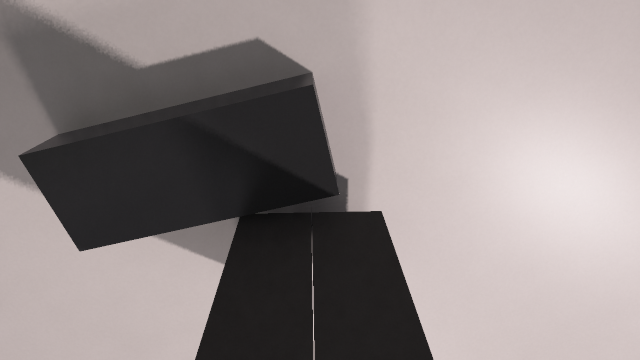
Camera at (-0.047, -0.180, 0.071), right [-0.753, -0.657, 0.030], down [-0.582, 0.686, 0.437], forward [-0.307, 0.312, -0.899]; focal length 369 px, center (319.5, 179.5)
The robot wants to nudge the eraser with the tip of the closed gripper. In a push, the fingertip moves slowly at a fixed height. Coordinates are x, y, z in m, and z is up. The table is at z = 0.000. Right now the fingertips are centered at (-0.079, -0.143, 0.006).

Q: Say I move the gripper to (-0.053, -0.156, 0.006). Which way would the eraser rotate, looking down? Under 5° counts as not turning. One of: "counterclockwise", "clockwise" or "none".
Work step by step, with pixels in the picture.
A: The push goes from (312, 254) to (245, 137).
In the picture, it goes mostly up.
The center of mass is at (193, 163).
The push's line passes right of the center of mass.
Pushing up, right of the center of mass, turns it counterclockwise.
Answer: counterclockwise
